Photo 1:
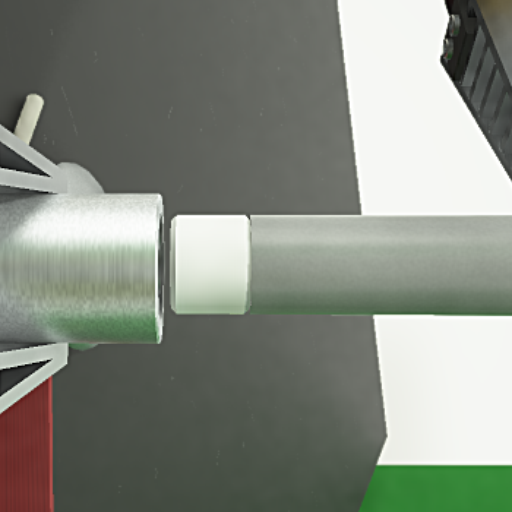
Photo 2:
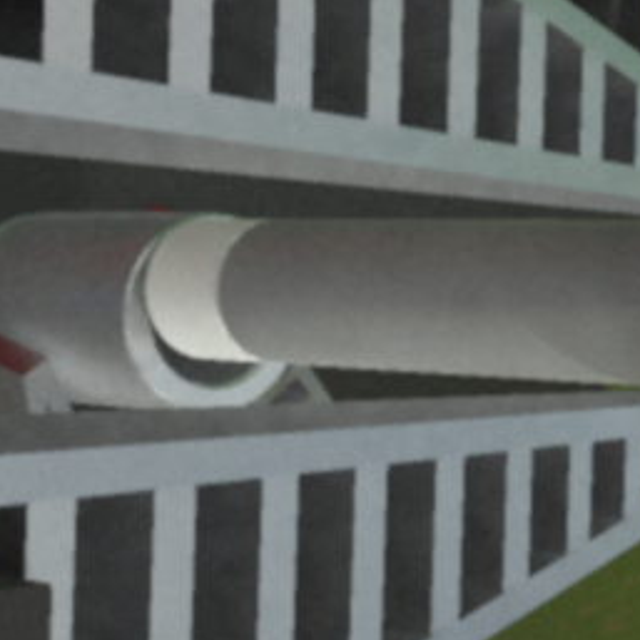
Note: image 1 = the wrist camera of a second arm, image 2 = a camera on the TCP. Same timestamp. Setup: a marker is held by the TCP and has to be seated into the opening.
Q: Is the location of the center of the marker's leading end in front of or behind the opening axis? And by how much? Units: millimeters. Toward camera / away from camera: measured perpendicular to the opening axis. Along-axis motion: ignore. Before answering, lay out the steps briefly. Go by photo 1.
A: Photo 1: leading end at (171, 264), opening at (161, 268)
Photo 2: leading end at (204, 288), opening at (218, 313)
Let g be the gap along the axis, d the offset away from photo 1's camera, and s the offset downward in photo 1
s ≈ -0.9 mm
In photo 1 it looks 2.0 mm out along the axis: 1.0 g + 0.05 d = 2.0
In photo 2 it looks -3.3 mm across the axis (down is positive): -0.79 d - 0.62 s = -3.3
Solving: g = 1.8 mm, d = 4.9 mm
Final answer: Behind, 4.9 mm
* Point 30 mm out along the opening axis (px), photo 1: (323, 269)
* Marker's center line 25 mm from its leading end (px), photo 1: (303, 264)
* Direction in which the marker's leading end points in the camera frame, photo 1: [-1.00, 0.00, 0.06]
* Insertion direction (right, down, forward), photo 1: [-1.00, 0.00, 0.06]
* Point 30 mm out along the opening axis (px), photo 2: (374, 320)
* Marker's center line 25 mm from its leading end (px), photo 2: (335, 292)
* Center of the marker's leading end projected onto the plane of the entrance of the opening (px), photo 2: (196, 288)
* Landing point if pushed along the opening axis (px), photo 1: (162, 264)
